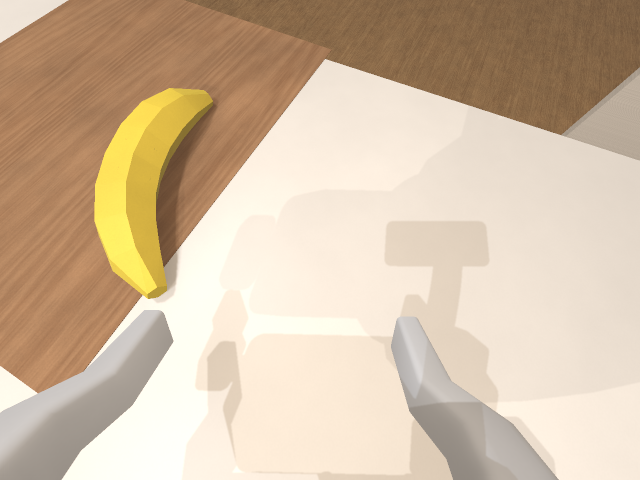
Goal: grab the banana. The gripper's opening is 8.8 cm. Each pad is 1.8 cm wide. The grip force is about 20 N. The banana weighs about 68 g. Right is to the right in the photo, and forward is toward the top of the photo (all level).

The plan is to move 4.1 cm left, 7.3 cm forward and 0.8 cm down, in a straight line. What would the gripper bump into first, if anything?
The banana

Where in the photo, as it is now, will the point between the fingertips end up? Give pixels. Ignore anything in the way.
(212, 185)
